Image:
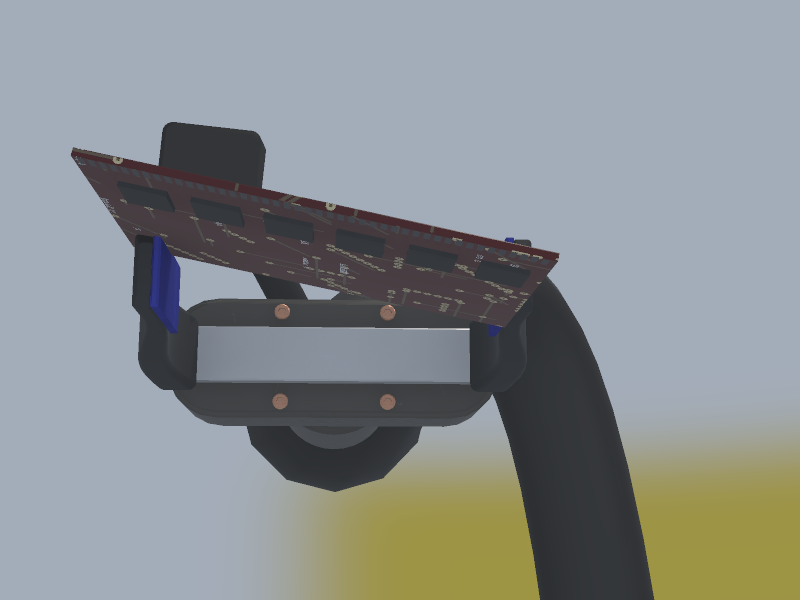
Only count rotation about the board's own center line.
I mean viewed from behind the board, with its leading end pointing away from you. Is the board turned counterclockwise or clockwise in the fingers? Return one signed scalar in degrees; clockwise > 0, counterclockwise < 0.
-12
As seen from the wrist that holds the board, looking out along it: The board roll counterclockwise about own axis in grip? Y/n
yes
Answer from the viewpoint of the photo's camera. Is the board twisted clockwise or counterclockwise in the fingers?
clockwise
